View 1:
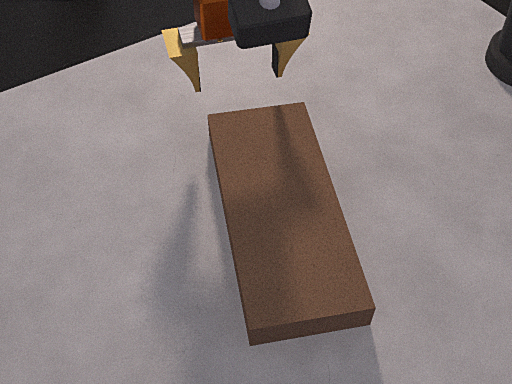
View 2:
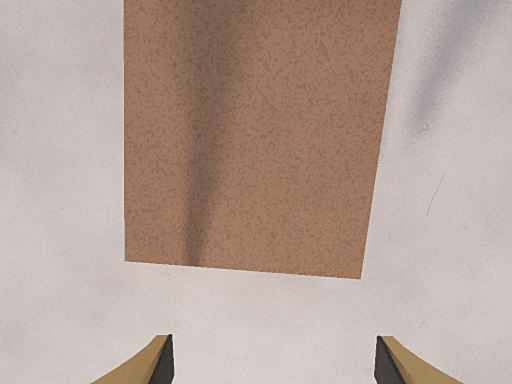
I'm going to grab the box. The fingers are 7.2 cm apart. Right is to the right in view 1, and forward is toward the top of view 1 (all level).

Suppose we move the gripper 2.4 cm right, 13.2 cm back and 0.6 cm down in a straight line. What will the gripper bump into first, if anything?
Nothing
